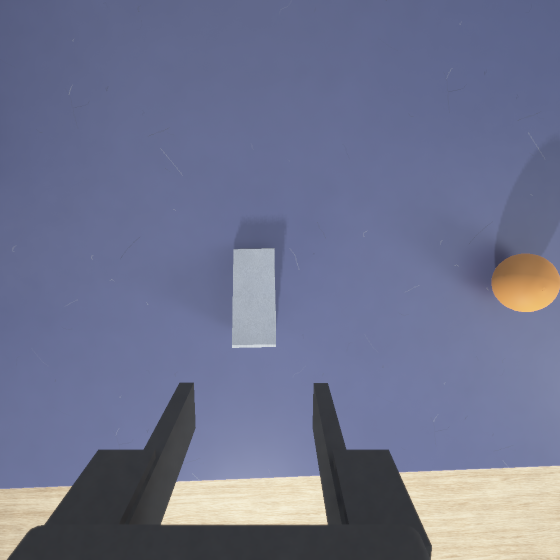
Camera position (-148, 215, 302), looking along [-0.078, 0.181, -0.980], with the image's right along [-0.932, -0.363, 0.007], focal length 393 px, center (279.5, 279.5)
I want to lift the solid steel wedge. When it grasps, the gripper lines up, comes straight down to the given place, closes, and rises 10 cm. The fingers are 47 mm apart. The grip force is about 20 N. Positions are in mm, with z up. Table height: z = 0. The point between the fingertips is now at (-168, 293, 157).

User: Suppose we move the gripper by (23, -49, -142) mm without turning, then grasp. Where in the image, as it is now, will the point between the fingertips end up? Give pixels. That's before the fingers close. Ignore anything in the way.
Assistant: (258, 237)

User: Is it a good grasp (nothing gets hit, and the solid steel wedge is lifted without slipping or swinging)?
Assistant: No
